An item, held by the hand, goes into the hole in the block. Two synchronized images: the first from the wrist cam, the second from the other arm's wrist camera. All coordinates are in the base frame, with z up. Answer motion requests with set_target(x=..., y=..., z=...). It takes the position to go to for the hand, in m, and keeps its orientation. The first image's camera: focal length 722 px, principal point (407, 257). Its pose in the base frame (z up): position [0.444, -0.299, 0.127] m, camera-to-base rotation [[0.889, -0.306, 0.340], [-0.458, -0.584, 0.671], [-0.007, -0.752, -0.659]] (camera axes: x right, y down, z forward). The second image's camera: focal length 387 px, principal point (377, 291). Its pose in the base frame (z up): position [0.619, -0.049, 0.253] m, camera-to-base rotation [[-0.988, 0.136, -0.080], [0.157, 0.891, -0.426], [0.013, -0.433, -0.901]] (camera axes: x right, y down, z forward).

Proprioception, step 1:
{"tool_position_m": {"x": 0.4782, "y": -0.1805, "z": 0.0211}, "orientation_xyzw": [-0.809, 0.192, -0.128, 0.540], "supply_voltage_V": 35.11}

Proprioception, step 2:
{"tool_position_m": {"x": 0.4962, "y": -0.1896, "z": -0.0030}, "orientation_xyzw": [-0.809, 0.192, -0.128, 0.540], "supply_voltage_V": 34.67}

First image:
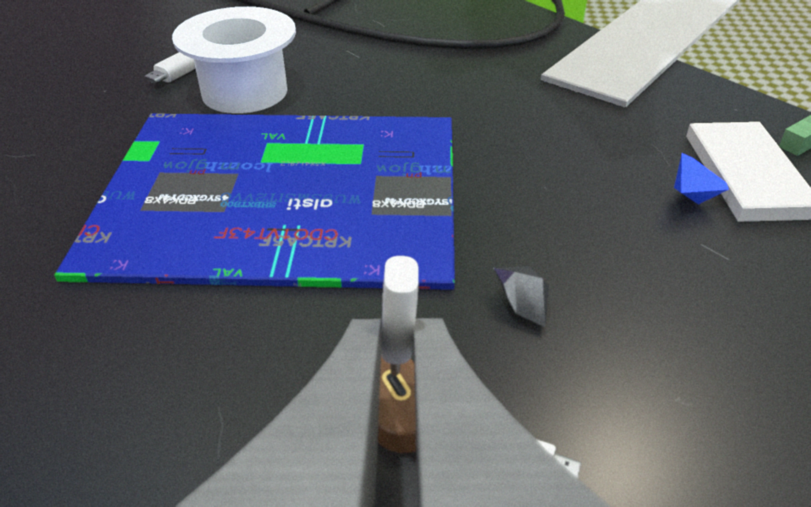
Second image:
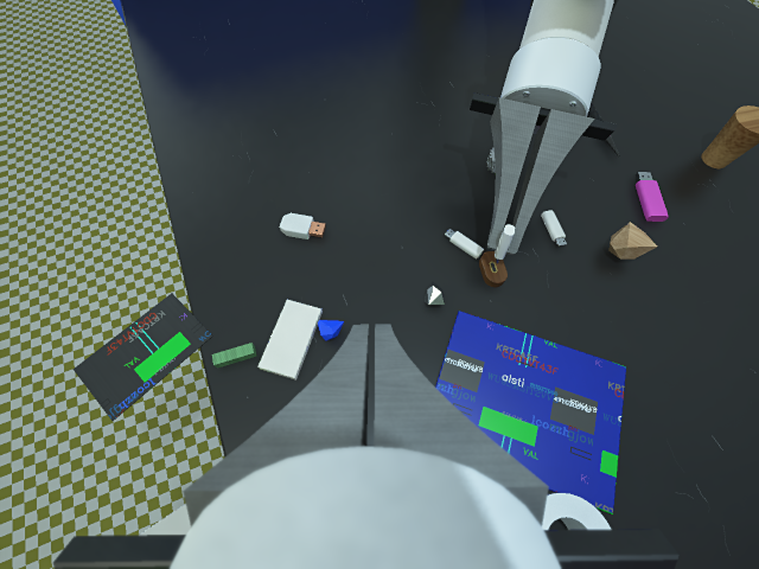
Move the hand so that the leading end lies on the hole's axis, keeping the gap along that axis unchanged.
set_target(x=0.4968, y=-0.1888, z=-0.0030)
